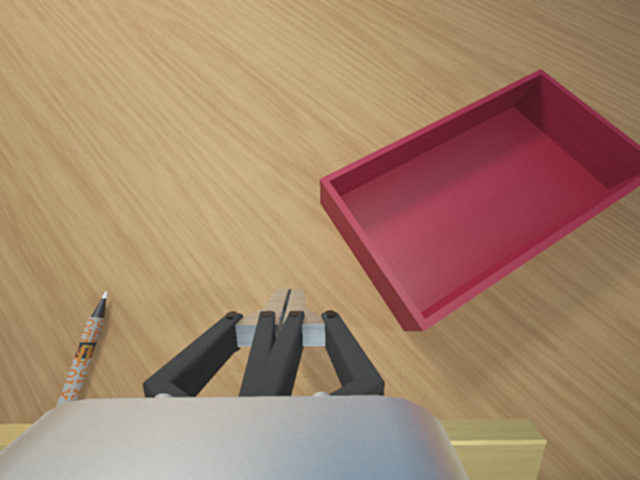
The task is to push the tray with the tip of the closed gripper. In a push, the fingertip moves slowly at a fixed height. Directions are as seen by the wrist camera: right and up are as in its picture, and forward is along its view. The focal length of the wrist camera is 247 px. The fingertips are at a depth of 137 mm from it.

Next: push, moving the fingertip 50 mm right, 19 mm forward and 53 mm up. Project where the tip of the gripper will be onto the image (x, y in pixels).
(372, 206)

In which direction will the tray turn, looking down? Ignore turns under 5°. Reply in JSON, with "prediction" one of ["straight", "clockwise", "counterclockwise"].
{"prediction": "clockwise"}
